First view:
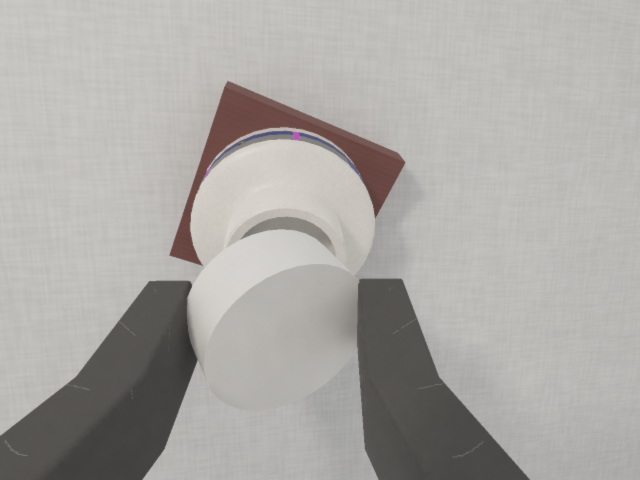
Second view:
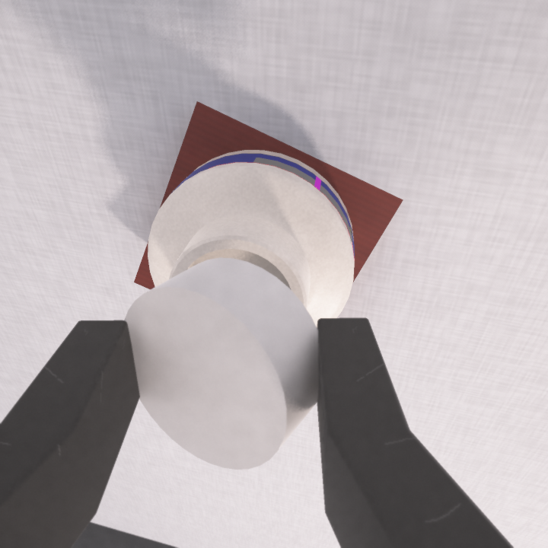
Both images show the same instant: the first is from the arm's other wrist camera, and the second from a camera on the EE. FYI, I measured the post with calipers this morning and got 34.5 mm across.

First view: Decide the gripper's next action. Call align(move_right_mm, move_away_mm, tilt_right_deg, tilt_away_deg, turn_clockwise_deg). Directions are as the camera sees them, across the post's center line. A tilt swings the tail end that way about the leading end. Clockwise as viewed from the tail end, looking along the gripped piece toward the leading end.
align(5.1, -0.4, -23, -1, 0)
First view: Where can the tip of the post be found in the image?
(285, 262)
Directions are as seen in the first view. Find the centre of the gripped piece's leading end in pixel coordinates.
(265, 300)
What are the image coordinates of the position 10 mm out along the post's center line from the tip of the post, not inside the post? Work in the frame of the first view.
(286, 283)
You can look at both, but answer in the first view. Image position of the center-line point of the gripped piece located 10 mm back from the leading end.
(282, 325)
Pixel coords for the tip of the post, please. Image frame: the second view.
(235, 301)
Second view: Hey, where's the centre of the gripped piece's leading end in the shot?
(243, 343)
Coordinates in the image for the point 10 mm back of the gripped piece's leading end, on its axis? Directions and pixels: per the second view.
(215, 367)
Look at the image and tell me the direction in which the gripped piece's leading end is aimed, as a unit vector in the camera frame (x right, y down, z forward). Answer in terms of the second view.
[0.51, -0.36, 0.78]
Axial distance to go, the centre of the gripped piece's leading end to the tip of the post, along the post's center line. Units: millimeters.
17.0 mm
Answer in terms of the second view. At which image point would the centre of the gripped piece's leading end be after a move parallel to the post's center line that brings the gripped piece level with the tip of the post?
(256, 302)
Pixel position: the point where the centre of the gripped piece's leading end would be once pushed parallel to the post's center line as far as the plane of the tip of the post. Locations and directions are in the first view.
(266, 263)
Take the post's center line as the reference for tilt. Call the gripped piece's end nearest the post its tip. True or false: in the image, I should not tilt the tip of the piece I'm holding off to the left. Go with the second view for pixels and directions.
False
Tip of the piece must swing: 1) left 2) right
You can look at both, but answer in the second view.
1
